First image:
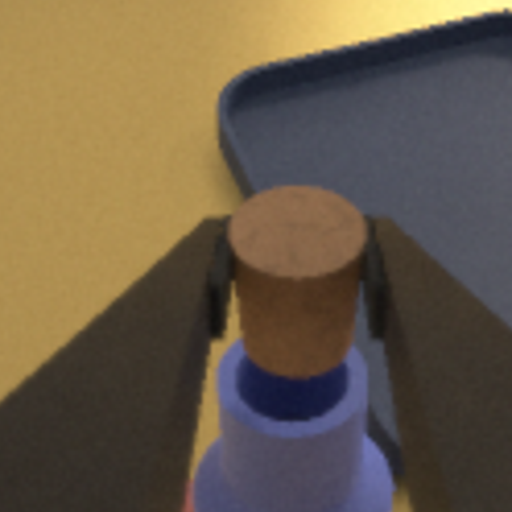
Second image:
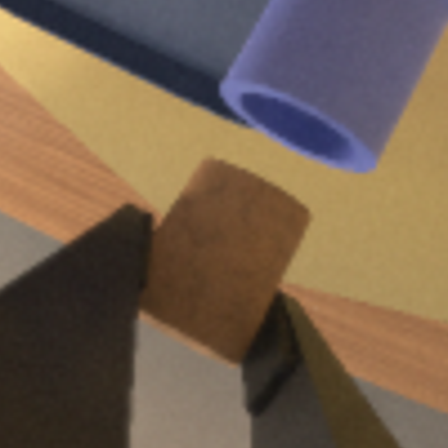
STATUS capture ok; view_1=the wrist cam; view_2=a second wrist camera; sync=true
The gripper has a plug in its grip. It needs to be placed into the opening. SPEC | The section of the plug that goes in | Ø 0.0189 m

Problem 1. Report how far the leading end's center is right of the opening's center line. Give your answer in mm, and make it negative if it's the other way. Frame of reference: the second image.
-0.8

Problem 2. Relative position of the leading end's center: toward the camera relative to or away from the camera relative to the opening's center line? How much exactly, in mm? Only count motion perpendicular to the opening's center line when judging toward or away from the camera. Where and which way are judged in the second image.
toward, 0.3 mm

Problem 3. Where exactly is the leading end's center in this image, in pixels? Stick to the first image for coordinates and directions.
(297, 335)

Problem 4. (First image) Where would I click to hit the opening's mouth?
(292, 377)

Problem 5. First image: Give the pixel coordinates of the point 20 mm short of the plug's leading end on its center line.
(297, 248)

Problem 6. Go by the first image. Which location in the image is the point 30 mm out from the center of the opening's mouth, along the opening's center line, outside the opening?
(291, 252)

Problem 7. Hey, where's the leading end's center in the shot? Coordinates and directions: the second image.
(256, 190)

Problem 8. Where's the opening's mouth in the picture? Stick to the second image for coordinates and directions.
(297, 128)

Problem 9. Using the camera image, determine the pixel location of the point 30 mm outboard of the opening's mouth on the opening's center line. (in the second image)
(196, 307)

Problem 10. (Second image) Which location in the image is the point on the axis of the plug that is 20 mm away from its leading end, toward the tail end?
(187, 311)

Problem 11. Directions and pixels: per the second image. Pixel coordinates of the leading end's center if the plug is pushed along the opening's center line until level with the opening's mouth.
(293, 125)

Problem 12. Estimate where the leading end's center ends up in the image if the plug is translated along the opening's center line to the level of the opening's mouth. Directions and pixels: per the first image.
(297, 378)
